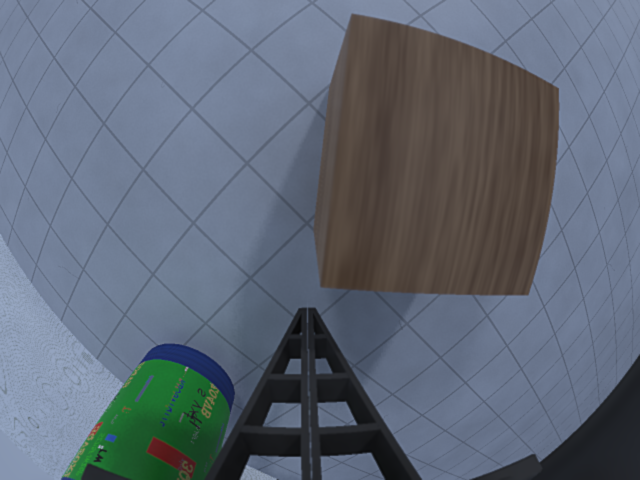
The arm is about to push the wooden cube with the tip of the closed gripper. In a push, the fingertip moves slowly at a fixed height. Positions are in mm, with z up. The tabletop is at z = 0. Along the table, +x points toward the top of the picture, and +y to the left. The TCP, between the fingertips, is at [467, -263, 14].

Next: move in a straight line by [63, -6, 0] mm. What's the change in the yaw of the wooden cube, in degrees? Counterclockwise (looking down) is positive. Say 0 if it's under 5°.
-33
